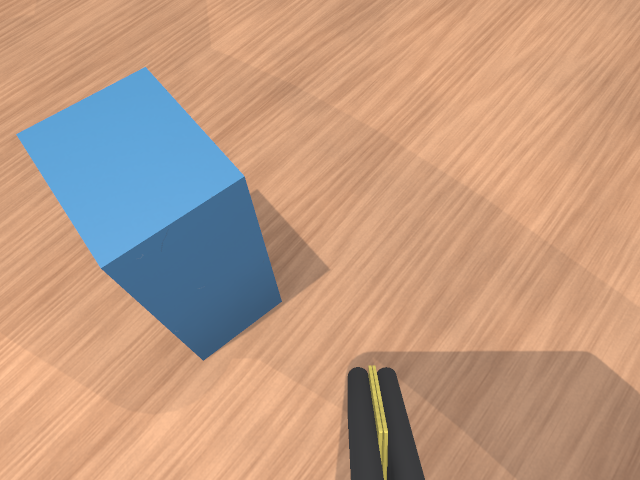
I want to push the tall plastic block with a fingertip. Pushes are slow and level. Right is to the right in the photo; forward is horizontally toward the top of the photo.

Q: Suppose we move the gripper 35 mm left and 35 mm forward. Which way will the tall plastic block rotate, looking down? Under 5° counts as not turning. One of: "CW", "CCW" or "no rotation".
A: CCW
